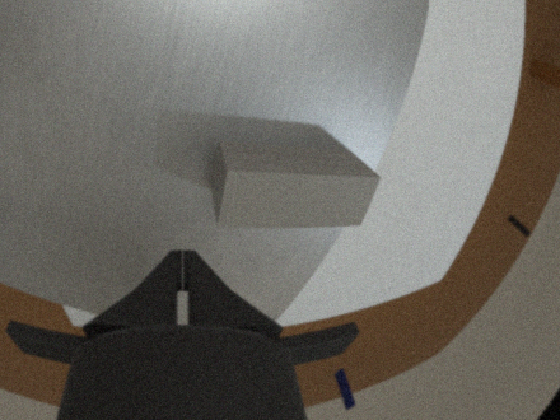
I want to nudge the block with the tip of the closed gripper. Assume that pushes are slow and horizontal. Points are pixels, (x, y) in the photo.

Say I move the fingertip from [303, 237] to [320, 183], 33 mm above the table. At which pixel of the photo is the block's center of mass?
[295, 185]

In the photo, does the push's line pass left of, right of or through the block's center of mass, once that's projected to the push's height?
Right of it

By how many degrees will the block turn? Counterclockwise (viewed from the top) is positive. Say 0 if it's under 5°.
25
